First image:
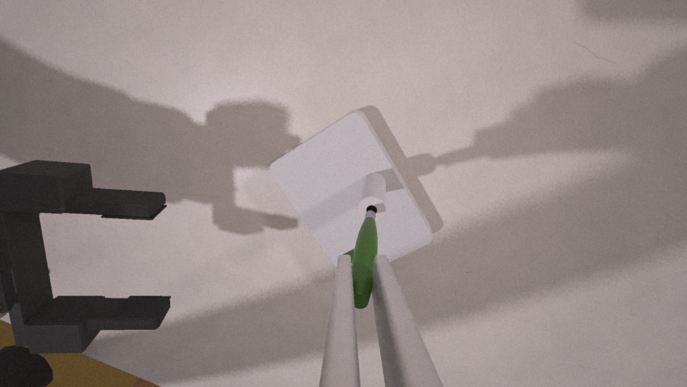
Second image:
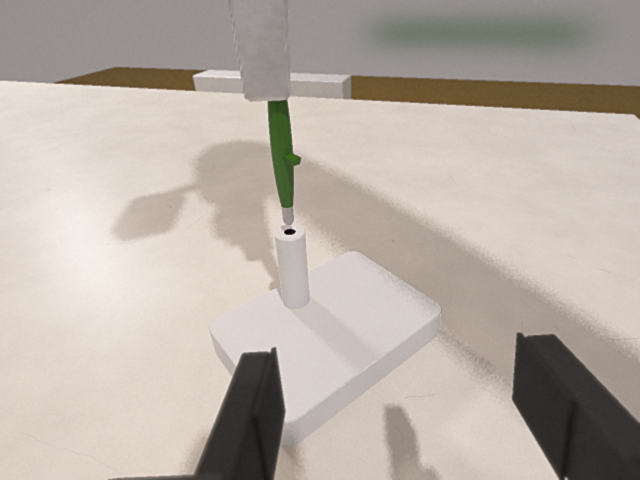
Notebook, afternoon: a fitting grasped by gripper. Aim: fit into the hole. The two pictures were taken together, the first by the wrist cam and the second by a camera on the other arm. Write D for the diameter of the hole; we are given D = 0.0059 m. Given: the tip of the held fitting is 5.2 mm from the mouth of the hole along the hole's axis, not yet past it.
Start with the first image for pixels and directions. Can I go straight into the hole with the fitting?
Yes. It's lined up and straight, so guide it straight in.
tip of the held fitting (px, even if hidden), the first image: (370, 213)
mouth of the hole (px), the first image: (371, 210)
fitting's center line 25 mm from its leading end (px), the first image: (367, 236)
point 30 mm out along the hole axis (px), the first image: (369, 236)
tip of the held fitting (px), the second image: (288, 223)
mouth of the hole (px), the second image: (289, 231)
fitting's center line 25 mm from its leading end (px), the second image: (284, 175)
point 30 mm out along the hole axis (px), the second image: (284, 175)
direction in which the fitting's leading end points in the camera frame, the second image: [0.02, 0.83, 0.56]
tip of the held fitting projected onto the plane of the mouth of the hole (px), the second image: (289, 232)
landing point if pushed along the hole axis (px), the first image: (371, 210)
